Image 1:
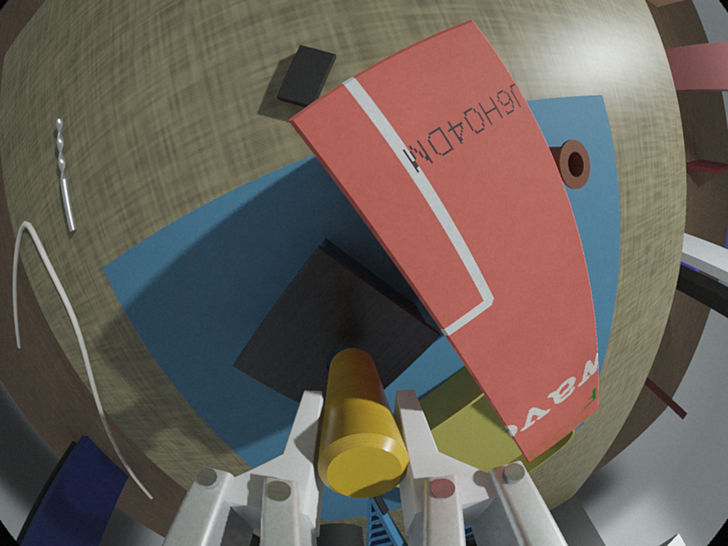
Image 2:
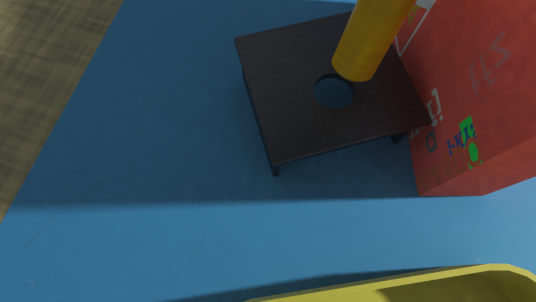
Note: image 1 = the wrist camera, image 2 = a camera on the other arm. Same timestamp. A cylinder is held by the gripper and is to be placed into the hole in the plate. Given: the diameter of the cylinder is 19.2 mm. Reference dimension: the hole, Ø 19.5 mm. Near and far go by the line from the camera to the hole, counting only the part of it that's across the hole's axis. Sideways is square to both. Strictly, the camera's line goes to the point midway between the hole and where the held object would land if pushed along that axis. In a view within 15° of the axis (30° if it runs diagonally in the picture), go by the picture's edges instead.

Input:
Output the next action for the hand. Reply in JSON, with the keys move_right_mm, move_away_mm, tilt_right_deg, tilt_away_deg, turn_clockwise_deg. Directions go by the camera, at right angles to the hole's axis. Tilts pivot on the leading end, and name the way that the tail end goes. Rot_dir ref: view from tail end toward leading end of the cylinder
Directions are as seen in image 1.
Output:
{"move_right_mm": -2.5, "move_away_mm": 6.0, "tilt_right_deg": 0, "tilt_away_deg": 20, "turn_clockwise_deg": 0}
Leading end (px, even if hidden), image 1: (352,368)
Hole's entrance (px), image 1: (346,363)
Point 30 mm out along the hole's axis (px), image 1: (349,409)
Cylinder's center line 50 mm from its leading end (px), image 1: (359,430)
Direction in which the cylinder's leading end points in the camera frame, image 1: [-0.07, 0.03, 1.00]
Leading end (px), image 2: (350,70)
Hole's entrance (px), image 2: (334,90)
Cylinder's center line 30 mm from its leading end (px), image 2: (382,6)
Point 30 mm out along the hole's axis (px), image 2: (349,50)
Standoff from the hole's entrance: 11.2 mm
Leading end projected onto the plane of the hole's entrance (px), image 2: (344,84)
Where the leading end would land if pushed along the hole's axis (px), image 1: (350,352)
